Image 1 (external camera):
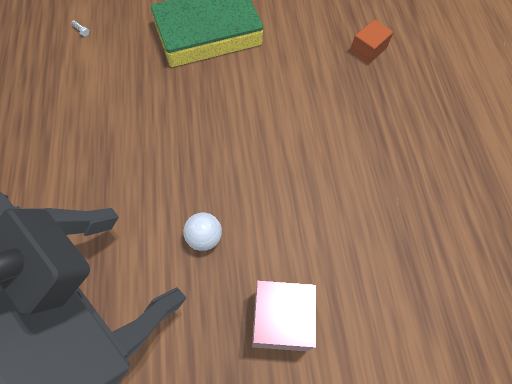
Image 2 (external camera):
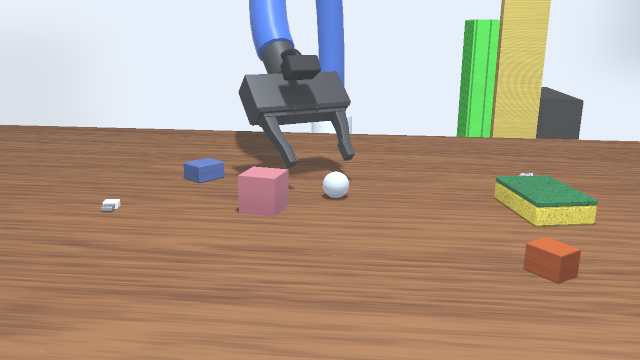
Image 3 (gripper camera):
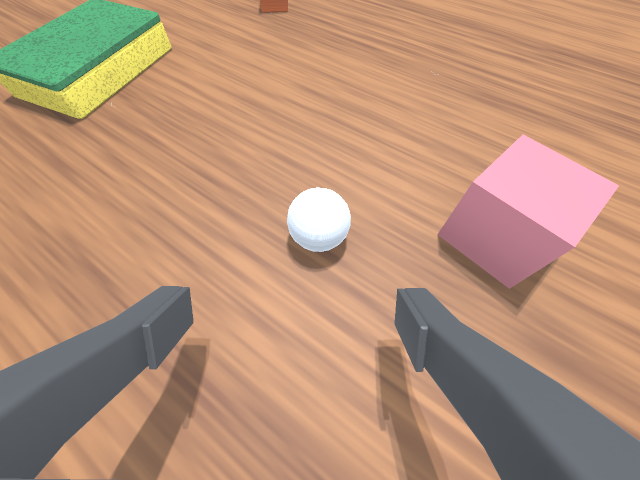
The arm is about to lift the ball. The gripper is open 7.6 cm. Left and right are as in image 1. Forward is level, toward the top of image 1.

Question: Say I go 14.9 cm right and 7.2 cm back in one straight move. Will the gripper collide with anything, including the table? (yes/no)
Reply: yes
